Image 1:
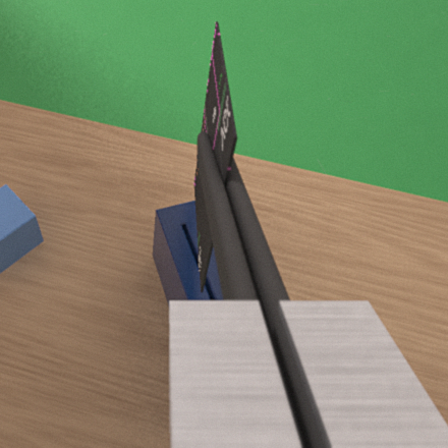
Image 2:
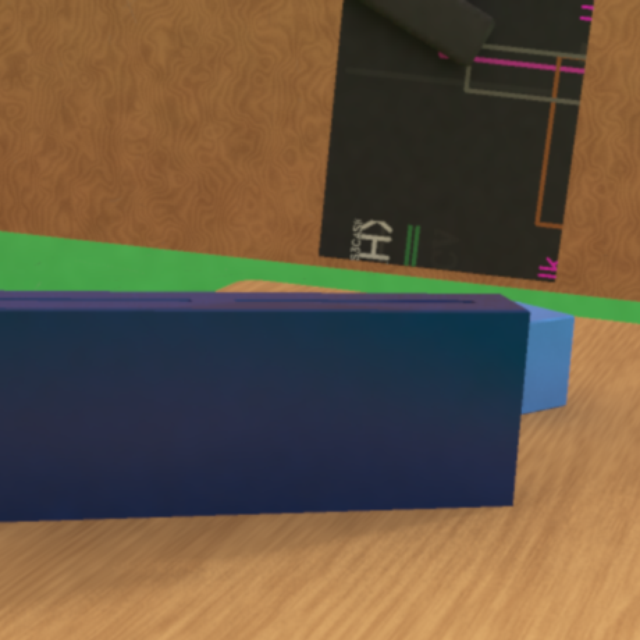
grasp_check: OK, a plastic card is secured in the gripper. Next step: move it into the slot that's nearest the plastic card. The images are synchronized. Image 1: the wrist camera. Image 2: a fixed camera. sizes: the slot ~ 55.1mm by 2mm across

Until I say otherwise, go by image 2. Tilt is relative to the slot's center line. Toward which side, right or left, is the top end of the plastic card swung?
right
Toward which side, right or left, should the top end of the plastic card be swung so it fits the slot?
left
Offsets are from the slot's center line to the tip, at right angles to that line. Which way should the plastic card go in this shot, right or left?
It should go left.
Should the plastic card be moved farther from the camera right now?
No
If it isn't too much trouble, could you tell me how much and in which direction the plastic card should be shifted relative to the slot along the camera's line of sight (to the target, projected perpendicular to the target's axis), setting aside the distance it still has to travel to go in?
2.9 mm toward the camera
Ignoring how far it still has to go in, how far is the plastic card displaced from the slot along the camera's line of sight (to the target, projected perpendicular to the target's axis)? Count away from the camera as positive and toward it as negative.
+2.9 mm
